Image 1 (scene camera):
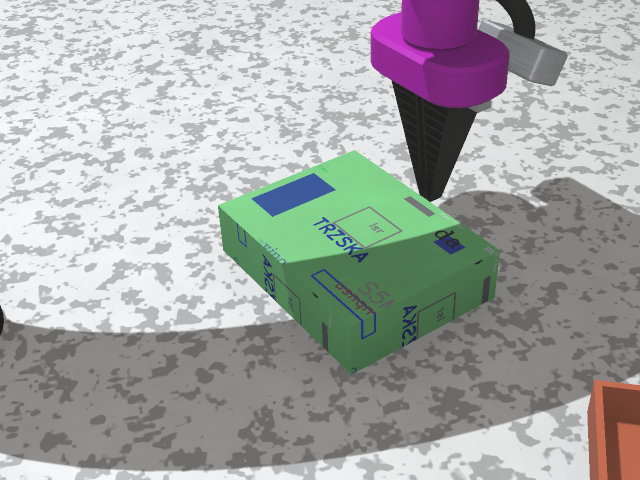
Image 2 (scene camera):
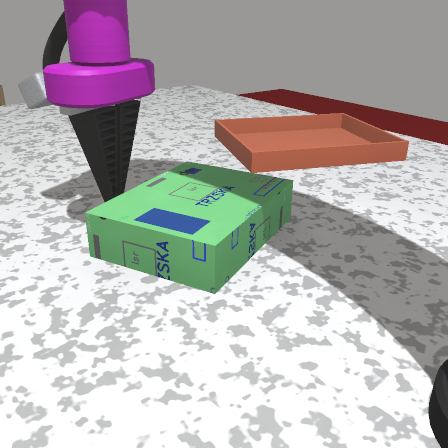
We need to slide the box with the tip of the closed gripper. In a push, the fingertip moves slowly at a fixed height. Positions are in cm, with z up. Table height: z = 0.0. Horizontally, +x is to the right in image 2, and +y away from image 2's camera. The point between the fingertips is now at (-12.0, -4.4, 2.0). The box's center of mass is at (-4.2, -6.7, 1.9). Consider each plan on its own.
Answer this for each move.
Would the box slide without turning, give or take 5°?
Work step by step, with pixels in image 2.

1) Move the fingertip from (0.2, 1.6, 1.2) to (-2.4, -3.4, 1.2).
Center of mass: (198, 215)
Path: (246, 189) to (219, 208)
Looking along the push, its line passes 0.1 cm left of the center of mass.
That leaves almost no lever to turn it.
Answer: Yes

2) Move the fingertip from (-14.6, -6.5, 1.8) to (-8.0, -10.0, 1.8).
Center of mass: (198, 215)
Path: (78, 214) to (149, 232)
Looking along the push, its line passes 4.7 cm right of the center of mass.
Pushing on the right turns it counterclockwise.
Answer: No

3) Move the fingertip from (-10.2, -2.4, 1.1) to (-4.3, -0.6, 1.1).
Center of mass: (198, 215)
Path: (137, 204) to (200, 197)
Looking along the push, its line passes 5.9 cm left of the center of mass.
Pushing on the left turns it clockwise.
Answer: No

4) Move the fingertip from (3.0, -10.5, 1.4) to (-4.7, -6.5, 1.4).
Center of mass: (198, 215)
Path: (287, 241) to (193, 219)
The line of the push goes through the center of mass.
That leaves almost no lever to turn it.
Answer: Yes

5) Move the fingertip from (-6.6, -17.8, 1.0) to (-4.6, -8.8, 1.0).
Center of mass: (198, 215)
Path: (154, 296) to (193, 235)
Looking along the push, its line passes 0.2 cm right of the center of mass.
That leaves almost no lever to turn it.
Answer: Yes

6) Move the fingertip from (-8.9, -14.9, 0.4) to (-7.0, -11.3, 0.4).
Center of mass: (198, 215)
Path: (128, 280) to (160, 256)
Looking along the push, its line passes 0.3 cm left of the center of mass.
That leaves almost no lever to turn it.
Answer: Yes

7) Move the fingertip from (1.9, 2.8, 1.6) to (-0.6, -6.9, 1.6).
Center of mass: (198, 215)
Path: (261, 182) to (240, 220)
Looking along the push, its line passes 3.5 cm left of the center of mass.
Pushing on the left turns it clockwise.
Answer: No

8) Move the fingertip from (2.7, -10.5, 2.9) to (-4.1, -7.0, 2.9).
Center of mass: (198, 215)
Path: (284, 224) to (200, 206)
Looking along the push, its line passes 0.1 cm left of the center of mass.
That leaves almost no lever to turn it.
Answer: Yes
